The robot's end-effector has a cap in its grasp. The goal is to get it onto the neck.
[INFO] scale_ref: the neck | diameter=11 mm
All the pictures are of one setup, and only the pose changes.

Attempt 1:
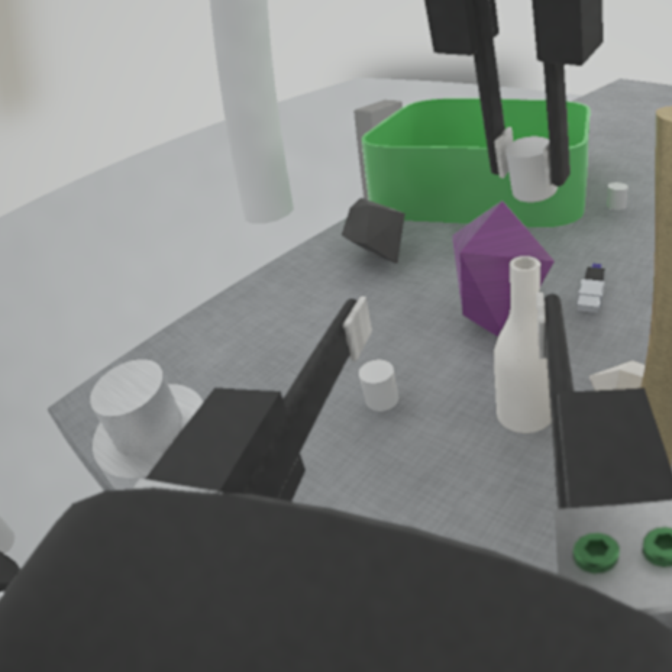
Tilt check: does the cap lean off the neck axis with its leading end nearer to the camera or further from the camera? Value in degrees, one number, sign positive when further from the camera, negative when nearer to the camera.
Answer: 8
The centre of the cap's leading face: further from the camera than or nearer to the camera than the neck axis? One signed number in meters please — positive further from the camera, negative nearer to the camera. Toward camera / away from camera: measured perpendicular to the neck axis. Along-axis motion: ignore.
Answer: 0.008

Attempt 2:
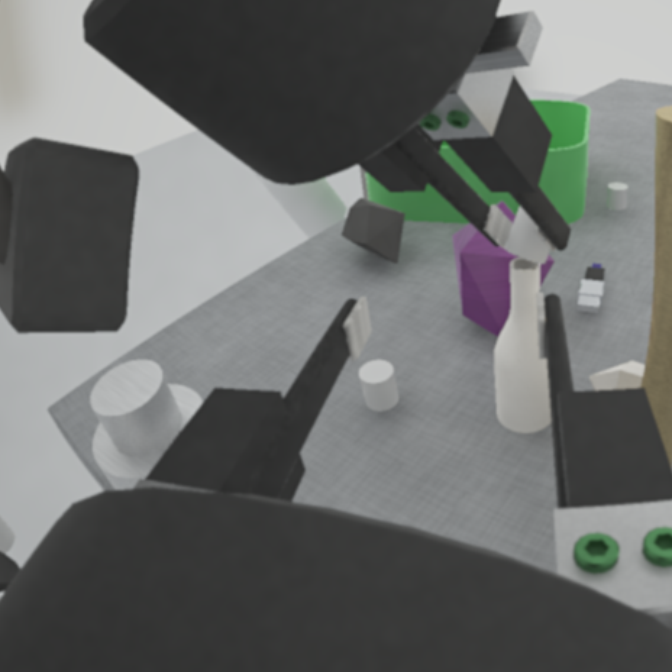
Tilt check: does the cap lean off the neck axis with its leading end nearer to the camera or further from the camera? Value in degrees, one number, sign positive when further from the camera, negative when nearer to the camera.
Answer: -18
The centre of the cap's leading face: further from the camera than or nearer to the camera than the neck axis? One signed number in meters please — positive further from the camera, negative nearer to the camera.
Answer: 0.000

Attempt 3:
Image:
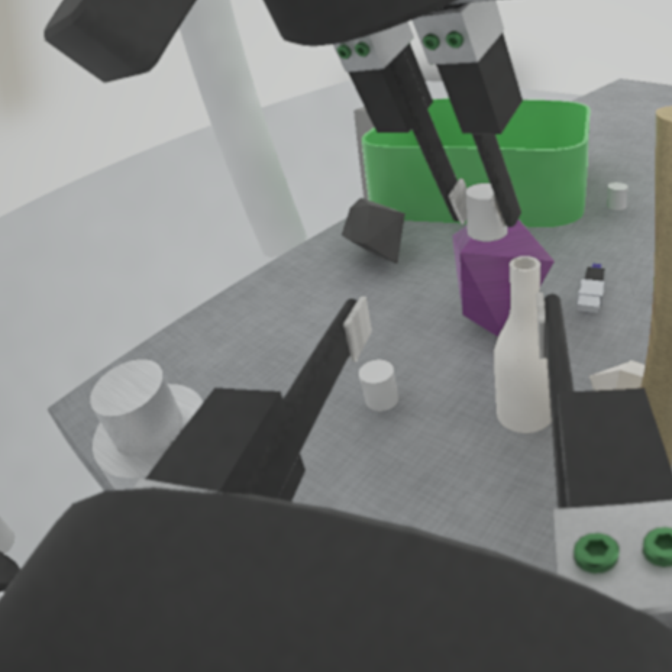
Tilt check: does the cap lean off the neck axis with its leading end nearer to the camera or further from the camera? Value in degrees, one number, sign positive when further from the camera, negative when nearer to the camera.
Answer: 1
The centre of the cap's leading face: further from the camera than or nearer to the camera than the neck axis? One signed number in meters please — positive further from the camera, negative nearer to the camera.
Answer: 0.022

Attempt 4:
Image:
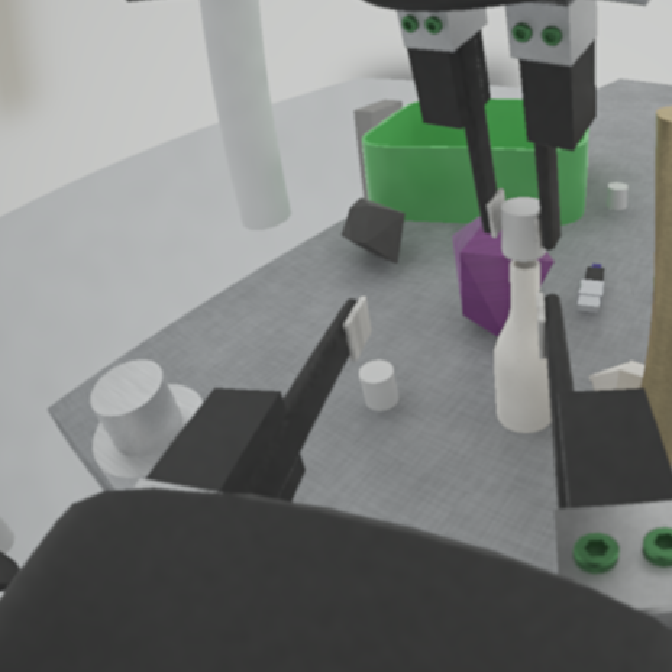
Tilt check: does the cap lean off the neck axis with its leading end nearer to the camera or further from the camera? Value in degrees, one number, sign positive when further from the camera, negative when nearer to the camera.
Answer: 0
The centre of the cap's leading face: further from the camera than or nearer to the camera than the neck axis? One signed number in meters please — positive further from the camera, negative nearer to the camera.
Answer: 0.000

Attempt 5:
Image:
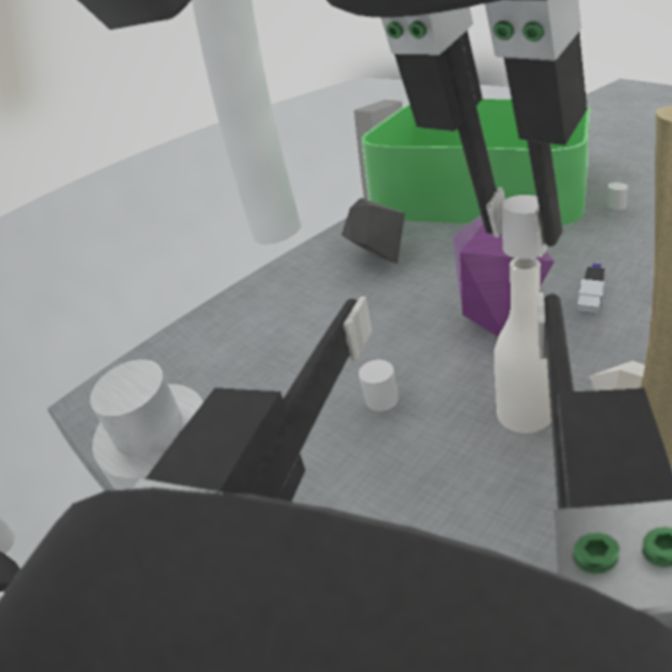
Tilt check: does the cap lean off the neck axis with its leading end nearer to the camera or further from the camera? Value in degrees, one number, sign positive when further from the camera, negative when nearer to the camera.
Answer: 0
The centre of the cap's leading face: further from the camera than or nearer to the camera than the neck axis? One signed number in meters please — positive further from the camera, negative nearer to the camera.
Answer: 0.000

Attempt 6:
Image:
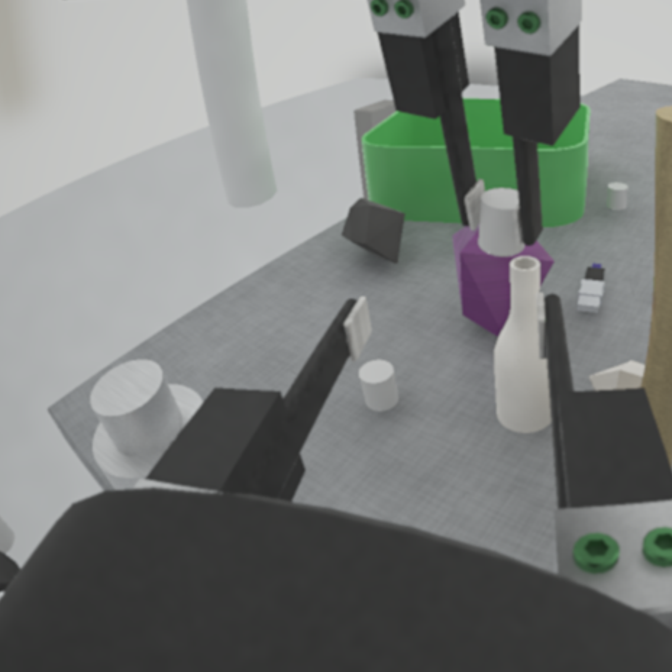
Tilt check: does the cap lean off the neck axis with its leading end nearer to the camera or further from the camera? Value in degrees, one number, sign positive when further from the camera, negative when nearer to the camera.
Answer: 3
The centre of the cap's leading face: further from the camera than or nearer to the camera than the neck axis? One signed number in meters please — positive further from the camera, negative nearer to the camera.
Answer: -0.008

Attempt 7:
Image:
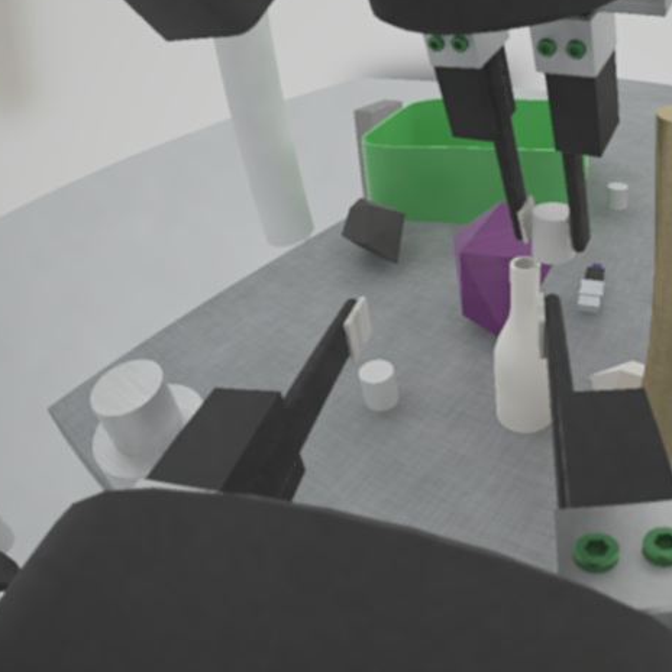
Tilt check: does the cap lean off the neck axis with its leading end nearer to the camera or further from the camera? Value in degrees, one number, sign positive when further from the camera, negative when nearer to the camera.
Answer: 0
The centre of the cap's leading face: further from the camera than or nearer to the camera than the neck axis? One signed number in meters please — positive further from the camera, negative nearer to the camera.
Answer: 0.005

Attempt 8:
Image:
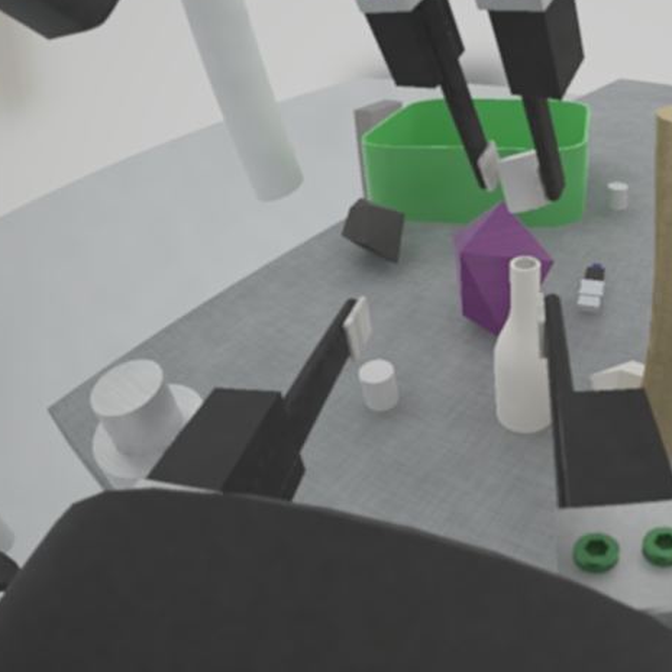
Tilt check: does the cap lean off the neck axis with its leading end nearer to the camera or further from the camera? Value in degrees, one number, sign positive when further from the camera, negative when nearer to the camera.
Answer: -14
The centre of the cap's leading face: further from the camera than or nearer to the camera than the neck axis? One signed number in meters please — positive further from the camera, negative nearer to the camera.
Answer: -0.004
